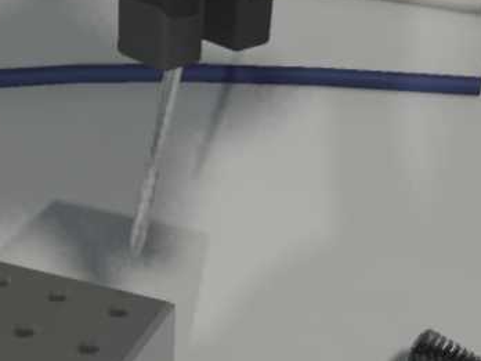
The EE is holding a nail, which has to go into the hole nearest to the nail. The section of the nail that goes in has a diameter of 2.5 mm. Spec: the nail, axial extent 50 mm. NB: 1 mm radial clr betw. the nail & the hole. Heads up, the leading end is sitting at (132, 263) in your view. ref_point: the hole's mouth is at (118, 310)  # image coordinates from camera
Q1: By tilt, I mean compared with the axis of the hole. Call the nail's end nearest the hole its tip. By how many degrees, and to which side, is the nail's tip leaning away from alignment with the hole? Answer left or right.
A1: 11.2 degrees, left

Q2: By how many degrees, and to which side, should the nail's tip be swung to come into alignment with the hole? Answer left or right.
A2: 11.2 degrees, right

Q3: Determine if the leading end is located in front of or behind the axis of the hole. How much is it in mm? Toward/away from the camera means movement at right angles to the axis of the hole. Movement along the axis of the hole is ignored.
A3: 3.3 mm in front

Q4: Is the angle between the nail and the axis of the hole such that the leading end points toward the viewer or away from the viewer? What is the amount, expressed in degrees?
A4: 9.5 deg toward

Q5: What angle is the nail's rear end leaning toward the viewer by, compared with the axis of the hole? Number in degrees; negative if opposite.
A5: -9.5
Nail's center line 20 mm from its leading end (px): (157, 145)
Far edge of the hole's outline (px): (118, 303)
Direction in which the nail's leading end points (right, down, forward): [-0.22, 0.89, 0.39]
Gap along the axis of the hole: 11.4 mm
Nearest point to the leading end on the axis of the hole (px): (118, 253)
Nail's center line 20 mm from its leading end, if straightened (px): (132, 149)
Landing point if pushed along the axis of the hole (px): (132, 320)
